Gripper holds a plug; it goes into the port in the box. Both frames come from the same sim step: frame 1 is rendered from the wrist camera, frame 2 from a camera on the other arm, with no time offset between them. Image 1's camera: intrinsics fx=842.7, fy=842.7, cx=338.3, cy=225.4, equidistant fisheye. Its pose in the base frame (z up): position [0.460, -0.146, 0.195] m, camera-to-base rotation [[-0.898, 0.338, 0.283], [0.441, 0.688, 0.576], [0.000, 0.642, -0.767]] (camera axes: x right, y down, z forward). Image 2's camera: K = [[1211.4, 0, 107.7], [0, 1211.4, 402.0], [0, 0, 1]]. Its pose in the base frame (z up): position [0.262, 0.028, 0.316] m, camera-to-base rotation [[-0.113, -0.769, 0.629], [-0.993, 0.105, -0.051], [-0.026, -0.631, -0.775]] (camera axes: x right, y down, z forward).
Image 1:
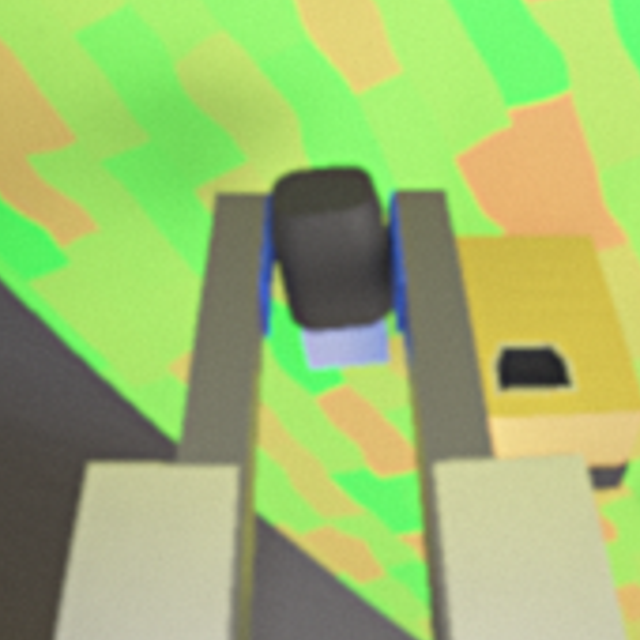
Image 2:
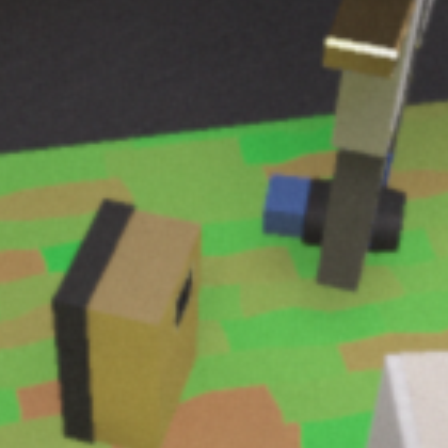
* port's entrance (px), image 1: x=531, y=367
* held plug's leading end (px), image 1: x=348, y=343
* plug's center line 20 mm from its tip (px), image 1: x=335, y=267
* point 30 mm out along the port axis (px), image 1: x=556, y=258
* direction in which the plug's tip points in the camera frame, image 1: [0.12, 0.75, 0.65]
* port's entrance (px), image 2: x=183, y=299
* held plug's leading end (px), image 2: x=265, y=206
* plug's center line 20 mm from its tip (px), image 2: x=338, y=215
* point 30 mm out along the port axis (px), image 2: x=294, y=324
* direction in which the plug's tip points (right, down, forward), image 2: [-0.97, -0.14, 0.17]
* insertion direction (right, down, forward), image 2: [-0.94, -0.24, 0.23]
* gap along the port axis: 12.4 mm
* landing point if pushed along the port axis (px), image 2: x=222, y=197
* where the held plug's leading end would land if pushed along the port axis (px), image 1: x=348, y=385
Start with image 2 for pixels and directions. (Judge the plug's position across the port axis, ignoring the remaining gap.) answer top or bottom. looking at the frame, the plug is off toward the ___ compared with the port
top
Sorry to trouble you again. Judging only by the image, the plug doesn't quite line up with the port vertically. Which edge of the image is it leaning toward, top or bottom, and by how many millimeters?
Top, 29.0 mm
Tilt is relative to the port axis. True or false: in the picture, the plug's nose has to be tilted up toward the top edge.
True
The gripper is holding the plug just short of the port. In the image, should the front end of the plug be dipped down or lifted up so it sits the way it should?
up
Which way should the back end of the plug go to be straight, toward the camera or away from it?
Toward the camera, by 4°.
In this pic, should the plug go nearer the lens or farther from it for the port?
Nearer
